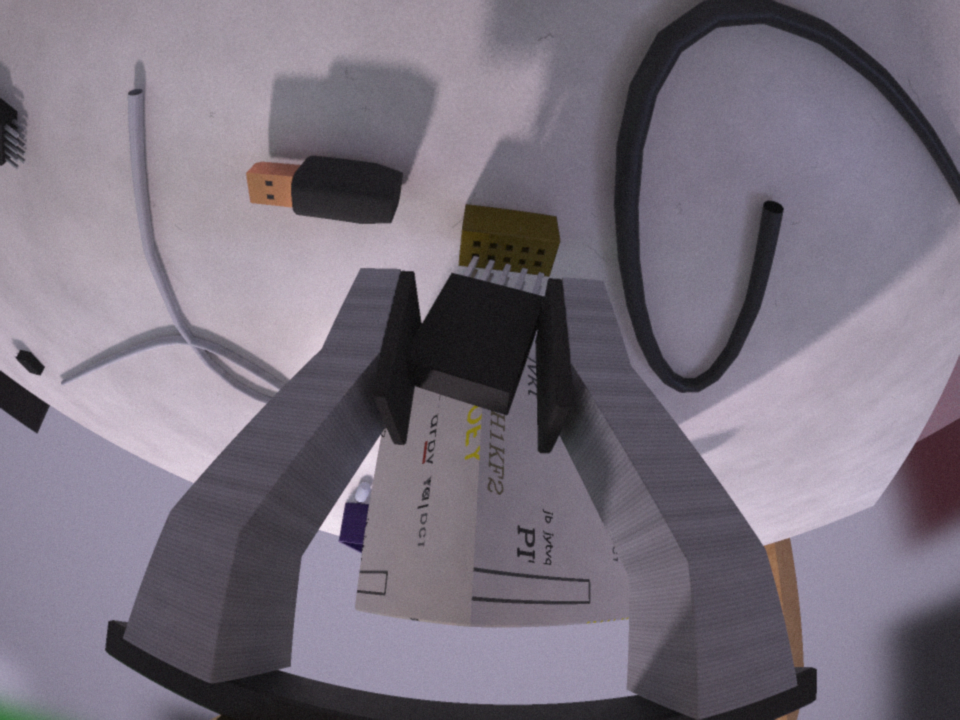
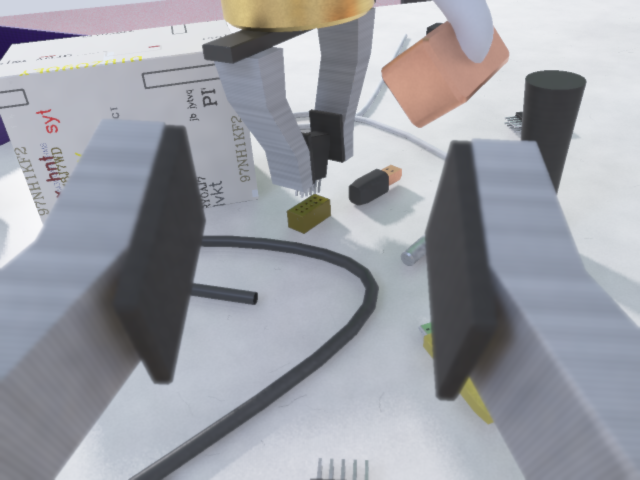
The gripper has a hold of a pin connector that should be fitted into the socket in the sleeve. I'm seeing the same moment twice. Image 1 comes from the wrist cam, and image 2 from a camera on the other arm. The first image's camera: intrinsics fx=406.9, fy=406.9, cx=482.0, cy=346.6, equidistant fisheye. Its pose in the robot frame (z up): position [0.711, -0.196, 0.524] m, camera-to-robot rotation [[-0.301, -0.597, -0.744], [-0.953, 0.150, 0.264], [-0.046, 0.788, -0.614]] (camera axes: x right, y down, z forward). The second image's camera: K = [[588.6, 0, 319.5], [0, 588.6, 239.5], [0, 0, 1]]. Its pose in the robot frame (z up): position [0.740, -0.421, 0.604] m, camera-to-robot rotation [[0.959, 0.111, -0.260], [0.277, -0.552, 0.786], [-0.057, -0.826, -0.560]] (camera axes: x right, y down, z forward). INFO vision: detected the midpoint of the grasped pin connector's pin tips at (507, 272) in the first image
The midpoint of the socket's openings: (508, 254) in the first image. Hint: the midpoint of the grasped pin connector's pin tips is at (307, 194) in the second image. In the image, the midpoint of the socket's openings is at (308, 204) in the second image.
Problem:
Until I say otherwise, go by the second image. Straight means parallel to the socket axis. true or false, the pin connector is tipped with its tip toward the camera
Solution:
true
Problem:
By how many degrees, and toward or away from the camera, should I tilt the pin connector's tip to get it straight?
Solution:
13 degrees, away from the camera.
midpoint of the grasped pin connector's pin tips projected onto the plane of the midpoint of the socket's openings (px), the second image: (308, 204)
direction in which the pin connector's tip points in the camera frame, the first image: [0.32, -0.75, 0.58]
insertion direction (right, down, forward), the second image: [0.06, 0.83, 0.56]
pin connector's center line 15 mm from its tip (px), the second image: (310, 164)
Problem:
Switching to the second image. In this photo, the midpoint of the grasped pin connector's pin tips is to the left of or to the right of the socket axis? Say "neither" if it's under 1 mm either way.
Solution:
neither
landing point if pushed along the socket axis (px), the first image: (507, 254)
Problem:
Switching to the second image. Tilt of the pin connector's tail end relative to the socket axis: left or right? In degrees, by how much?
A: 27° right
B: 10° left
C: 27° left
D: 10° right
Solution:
D
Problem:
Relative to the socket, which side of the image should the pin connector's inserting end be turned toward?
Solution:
Right
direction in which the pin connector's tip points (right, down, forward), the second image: [-0.10, 0.93, 0.35]
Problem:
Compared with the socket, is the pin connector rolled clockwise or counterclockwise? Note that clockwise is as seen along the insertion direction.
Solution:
counterclockwise
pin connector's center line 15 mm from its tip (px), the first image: (484, 323)
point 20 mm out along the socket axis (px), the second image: (305, 168)
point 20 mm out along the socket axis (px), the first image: (507, 322)
